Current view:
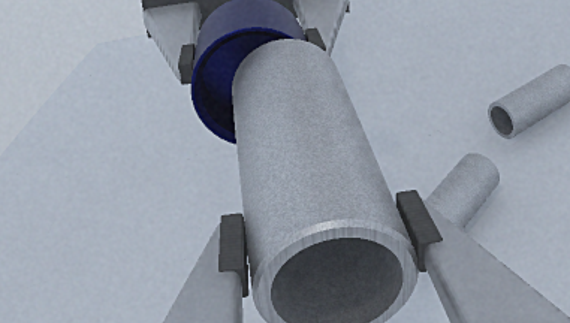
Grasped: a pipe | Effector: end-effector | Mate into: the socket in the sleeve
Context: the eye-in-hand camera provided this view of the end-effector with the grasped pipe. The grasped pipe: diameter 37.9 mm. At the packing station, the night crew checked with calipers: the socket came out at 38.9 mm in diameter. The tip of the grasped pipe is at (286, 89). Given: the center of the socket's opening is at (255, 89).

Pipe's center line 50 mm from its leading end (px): (307, 170)
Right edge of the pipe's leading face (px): (340, 80)
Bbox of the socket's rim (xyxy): [200, 36, 310, 139]
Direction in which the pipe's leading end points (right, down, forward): [-0.16, -0.53, 0.83]
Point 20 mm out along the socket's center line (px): (258, 113)
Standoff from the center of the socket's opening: 0.3 cm
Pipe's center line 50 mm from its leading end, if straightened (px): (302, 157)
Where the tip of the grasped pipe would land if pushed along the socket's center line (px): (286, 86)
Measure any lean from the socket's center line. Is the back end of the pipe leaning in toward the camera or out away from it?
away
